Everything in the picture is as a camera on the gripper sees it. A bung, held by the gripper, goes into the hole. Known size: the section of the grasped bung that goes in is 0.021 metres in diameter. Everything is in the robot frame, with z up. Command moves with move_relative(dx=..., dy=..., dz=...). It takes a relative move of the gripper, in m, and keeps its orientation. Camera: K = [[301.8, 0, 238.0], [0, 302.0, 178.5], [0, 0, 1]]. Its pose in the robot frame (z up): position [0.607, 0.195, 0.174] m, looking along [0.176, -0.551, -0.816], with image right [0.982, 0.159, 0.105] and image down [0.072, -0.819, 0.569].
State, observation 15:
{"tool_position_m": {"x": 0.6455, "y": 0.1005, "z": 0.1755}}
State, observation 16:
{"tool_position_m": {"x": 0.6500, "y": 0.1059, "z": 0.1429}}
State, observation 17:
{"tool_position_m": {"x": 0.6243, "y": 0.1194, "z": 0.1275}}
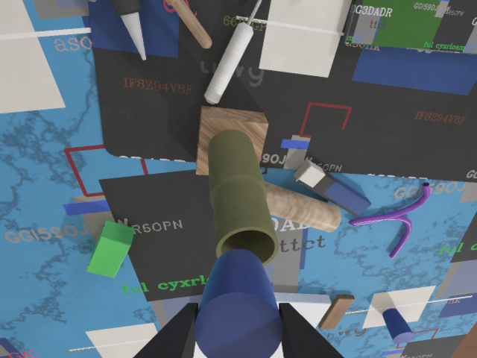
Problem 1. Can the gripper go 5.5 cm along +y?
move_relative(dx=0.0000, dy=0.0550, dz=0.0000)
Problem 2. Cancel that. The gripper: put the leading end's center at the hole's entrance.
move_relative(dx=0.0055, dy=-0.0030, dz=-0.0130)
